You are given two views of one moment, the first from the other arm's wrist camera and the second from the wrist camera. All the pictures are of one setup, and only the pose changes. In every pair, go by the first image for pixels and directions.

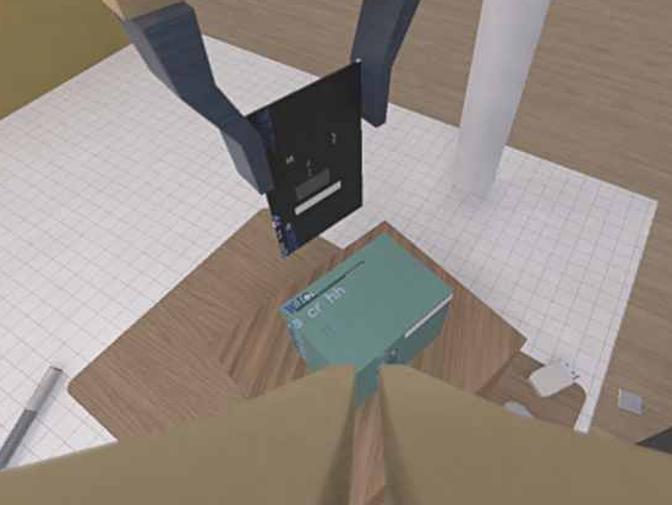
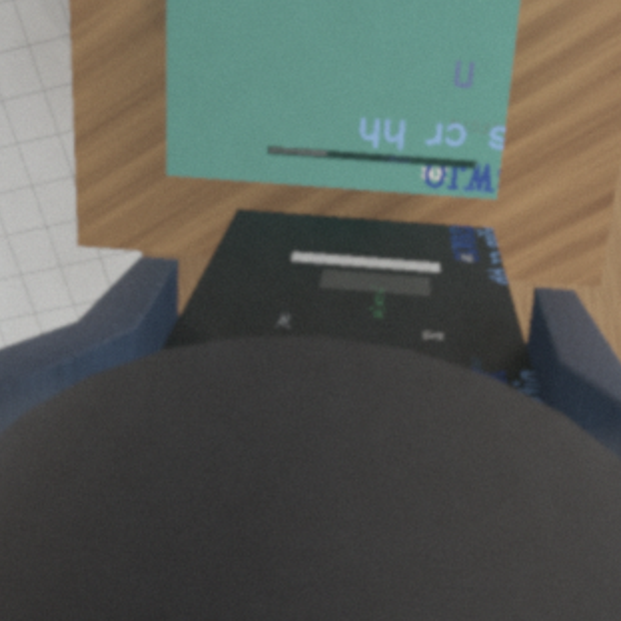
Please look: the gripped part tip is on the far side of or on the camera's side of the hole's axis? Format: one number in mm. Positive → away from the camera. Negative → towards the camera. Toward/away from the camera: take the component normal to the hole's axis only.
0
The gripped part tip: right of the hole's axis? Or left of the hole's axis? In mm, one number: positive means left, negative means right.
0
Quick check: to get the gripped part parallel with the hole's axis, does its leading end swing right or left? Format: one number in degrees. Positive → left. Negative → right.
0.0
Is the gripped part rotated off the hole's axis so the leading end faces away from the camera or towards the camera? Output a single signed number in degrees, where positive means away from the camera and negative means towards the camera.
0.0
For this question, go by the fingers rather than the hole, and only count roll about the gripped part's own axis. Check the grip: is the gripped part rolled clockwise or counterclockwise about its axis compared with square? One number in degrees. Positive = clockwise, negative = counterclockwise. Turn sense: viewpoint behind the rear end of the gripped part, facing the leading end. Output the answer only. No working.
0.0
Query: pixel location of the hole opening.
[331, 285]
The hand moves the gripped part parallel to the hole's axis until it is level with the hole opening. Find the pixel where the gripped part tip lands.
[331, 285]

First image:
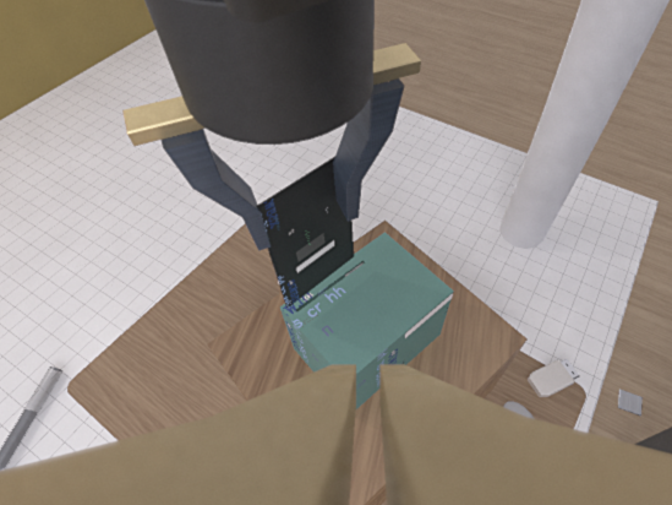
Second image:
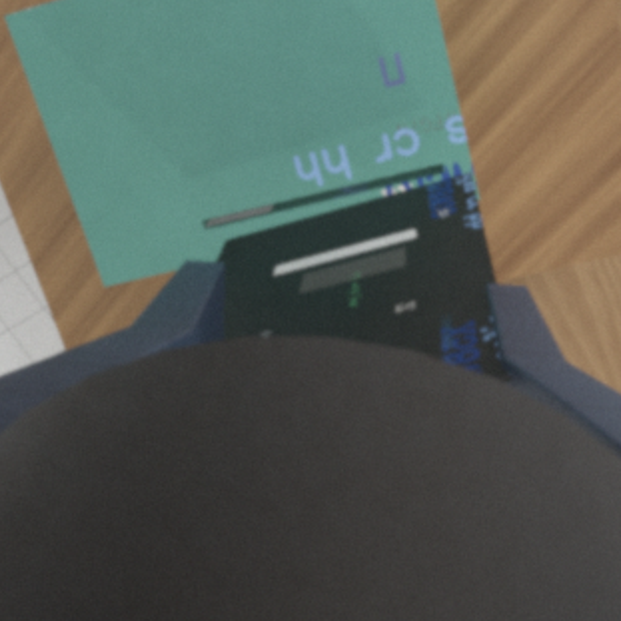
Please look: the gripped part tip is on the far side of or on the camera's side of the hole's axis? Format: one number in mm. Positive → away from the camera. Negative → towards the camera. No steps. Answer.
-3
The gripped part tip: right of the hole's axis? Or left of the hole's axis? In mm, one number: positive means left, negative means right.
6
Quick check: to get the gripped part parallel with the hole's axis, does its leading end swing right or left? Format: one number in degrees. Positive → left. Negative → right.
0.5
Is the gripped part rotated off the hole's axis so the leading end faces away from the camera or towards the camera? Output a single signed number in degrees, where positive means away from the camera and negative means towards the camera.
-1.3
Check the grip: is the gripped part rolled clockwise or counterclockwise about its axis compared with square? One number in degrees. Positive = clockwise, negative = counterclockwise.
-20.6
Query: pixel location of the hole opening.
[331, 285]
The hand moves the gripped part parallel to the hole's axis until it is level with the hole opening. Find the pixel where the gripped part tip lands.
[323, 289]
